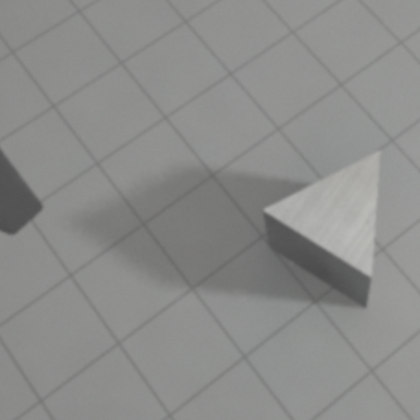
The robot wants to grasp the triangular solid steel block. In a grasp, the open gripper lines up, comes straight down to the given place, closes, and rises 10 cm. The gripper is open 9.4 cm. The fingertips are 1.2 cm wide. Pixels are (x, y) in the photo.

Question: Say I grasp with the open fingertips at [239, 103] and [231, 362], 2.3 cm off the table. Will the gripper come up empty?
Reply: Yes
